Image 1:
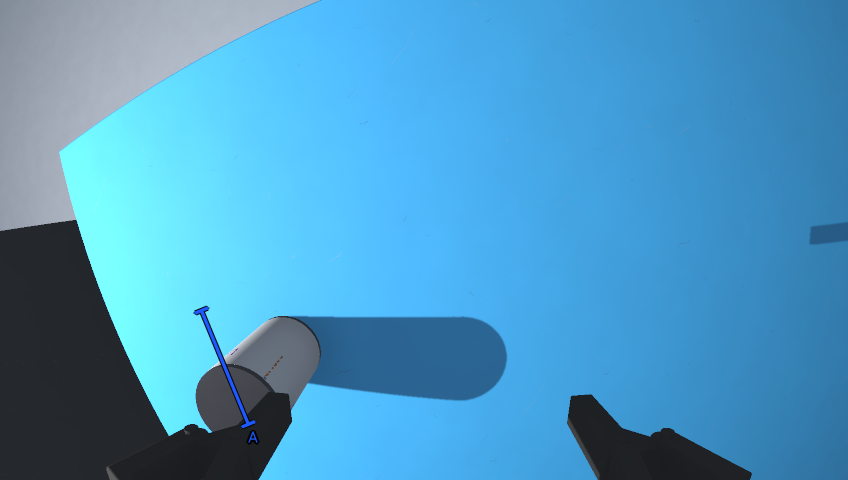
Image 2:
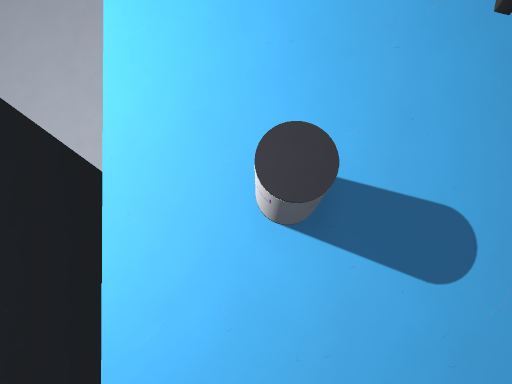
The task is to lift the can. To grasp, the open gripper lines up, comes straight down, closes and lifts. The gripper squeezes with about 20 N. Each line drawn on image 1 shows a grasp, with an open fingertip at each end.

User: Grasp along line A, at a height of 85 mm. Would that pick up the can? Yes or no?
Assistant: No
